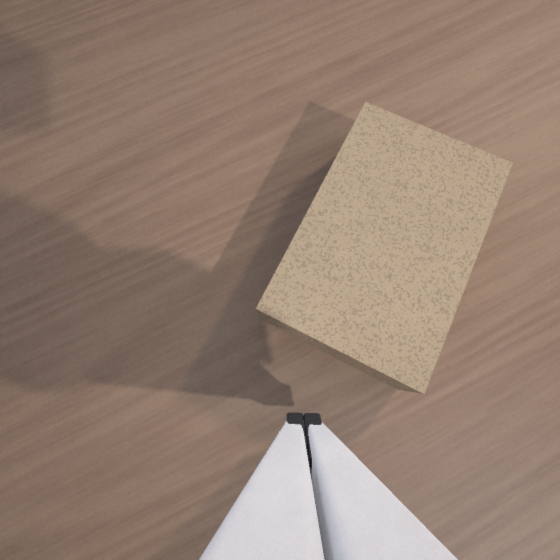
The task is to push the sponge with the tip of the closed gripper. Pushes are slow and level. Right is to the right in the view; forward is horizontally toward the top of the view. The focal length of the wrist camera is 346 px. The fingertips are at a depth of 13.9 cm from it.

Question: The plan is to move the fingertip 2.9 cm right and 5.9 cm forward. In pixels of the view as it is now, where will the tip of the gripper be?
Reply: (365, 278)

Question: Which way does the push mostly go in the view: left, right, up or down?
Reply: up

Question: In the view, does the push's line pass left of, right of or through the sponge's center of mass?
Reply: Through it

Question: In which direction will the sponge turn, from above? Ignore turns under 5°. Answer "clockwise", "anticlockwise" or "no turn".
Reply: no turn
